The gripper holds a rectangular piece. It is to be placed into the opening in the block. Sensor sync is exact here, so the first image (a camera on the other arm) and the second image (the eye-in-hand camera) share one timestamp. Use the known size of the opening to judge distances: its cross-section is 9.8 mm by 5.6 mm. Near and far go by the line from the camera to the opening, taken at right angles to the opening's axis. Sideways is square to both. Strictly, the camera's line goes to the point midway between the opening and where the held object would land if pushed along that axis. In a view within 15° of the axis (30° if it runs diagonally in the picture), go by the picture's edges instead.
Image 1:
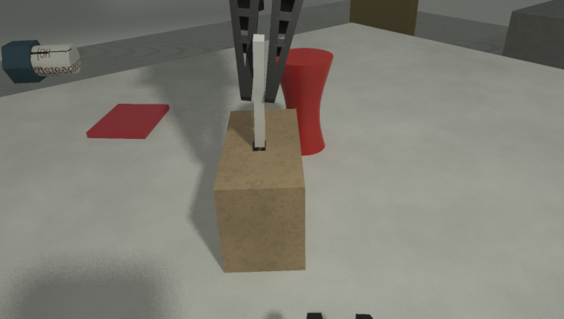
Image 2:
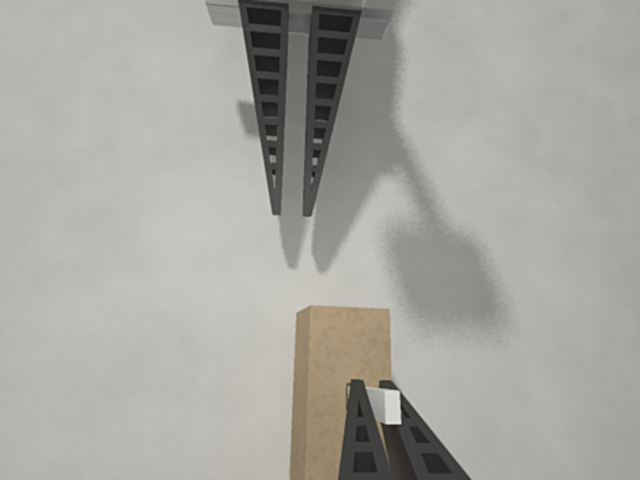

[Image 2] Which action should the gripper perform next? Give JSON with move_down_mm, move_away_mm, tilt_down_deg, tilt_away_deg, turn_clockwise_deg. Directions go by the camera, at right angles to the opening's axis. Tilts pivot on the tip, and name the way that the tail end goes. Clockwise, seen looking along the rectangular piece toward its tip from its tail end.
{"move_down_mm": -0.3, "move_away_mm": 0.5, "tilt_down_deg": 3, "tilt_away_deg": 4, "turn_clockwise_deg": 0}
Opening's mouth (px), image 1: (258,145)
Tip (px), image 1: (259,142)
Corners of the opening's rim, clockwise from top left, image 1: (253,140), (265,140), (264,150), (252,150)
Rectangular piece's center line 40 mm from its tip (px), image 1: (258,57)
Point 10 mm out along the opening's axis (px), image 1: (257,125)
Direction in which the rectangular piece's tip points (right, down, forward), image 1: [-0.02, 0.83, 0.56]
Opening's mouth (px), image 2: (353,396)
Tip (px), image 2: (353,397)
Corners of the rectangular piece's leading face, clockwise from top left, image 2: (347,385), (358,386), (358,409), (348,409)
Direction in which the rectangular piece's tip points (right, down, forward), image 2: [-0.15, 0.32, 0.93]
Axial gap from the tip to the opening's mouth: 1.6 mm
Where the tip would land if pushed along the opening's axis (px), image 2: (352,397)
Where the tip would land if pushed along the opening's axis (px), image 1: (260,145)

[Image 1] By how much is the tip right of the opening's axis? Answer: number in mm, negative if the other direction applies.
+0.6

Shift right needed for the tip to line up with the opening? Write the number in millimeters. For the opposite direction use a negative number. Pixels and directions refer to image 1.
-0.6

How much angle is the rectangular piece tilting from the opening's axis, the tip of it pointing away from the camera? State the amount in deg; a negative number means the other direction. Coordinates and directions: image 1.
+4.2

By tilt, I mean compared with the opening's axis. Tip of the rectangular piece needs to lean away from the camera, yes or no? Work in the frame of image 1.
No
